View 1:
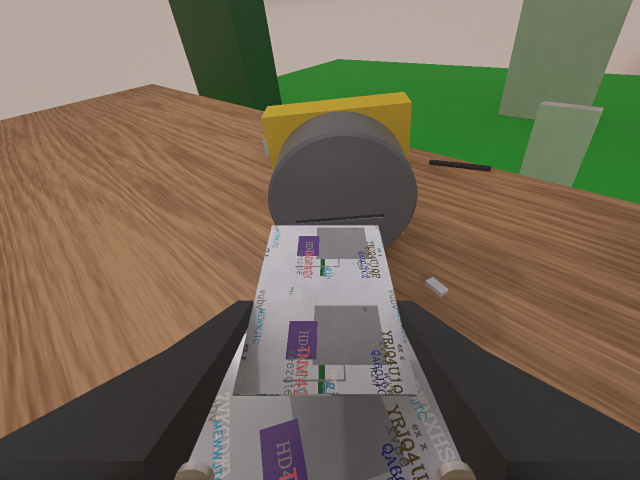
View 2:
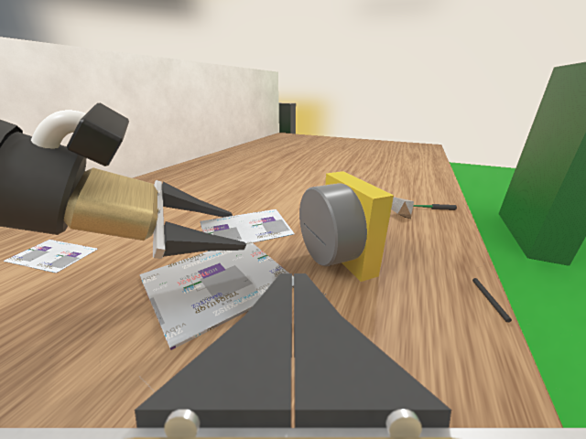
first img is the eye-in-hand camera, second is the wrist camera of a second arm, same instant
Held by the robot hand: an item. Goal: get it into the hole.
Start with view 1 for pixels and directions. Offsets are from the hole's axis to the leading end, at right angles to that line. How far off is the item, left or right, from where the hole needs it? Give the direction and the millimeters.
8.3 mm left
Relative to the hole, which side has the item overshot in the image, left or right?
Left
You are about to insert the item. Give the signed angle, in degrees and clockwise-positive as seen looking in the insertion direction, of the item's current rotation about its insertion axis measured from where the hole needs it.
+6°
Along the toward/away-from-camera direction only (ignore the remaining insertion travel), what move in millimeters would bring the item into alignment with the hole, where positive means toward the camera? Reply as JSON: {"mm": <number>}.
{"mm": -18.5}
